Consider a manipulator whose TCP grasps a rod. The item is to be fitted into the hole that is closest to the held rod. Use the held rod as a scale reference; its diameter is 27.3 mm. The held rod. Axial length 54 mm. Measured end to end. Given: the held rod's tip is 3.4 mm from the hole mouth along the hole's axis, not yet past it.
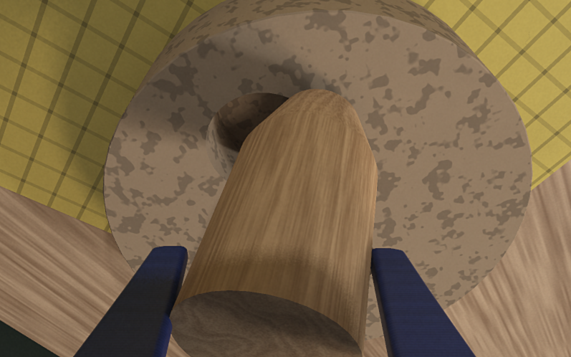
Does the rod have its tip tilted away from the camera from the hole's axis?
No
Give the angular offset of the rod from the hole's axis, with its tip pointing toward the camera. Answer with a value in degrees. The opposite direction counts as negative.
6
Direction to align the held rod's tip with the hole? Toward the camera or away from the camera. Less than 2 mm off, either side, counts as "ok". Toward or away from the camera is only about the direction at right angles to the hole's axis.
Away
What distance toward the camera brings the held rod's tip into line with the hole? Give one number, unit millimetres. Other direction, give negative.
-8
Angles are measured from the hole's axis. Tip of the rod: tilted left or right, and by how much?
Right by 11°
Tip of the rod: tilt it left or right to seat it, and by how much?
Left by 11°
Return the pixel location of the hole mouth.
[264, 147]
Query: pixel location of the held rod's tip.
[318, 125]
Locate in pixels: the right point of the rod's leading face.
[359, 129]
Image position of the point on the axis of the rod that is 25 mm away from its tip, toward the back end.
[299, 204]
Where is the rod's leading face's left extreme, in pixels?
[279, 121]
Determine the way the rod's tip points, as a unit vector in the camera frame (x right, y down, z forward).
[0.18, -0.70, 0.69]
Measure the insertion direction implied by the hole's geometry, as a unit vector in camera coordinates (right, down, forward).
[-0.01, -0.63, 0.77]
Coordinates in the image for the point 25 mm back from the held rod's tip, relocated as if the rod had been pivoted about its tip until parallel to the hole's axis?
[327, 194]
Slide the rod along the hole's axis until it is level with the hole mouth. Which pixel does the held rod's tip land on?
[317, 117]
